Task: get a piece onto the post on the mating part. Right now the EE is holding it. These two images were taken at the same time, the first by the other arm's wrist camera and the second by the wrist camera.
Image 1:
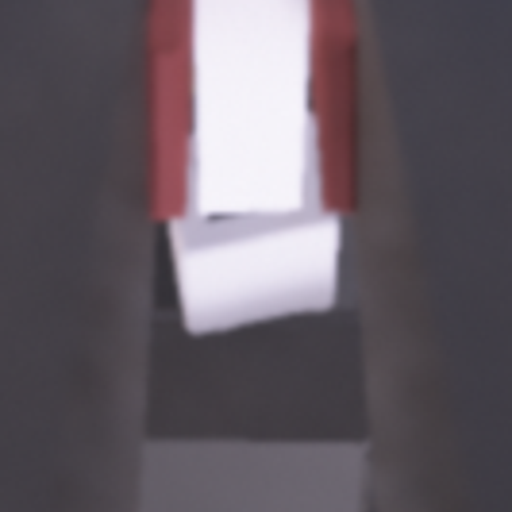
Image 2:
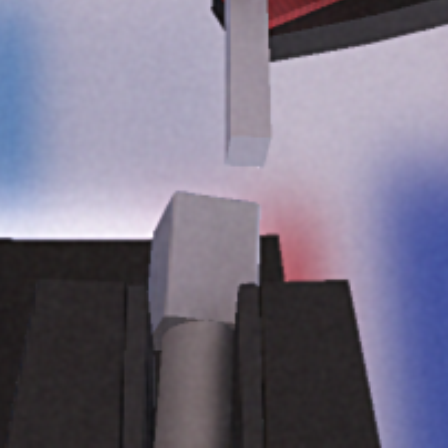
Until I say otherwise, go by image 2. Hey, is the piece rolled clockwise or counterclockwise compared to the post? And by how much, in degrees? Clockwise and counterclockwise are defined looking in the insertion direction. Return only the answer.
9.4° clockwise
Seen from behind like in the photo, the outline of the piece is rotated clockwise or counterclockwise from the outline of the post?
clockwise
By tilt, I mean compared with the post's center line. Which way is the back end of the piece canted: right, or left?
It's canted left.
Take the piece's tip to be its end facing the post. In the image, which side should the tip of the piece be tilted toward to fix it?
Left
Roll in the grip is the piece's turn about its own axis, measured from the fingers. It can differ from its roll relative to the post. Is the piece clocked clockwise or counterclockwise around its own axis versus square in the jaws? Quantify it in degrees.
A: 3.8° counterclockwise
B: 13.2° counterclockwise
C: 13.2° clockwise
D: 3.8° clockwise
C
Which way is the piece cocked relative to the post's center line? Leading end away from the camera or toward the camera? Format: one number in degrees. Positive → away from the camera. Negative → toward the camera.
-0.7
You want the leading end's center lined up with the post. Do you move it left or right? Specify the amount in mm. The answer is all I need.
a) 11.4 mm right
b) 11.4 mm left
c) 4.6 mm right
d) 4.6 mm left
c
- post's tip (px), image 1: (249, 180)
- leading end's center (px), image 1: (249, 180)
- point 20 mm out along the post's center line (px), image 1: (248, 318)
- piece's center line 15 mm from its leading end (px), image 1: (251, 273)
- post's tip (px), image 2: (247, 151)
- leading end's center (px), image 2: (204, 218)
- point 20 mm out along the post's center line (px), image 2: (249, 321)
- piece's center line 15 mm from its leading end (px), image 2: (197, 351)
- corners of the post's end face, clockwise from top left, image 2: (231, 136), (271, 137), (263, 167), (225, 165)
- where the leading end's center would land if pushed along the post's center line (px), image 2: (206, 150)
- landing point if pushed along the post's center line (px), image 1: (250, 118)
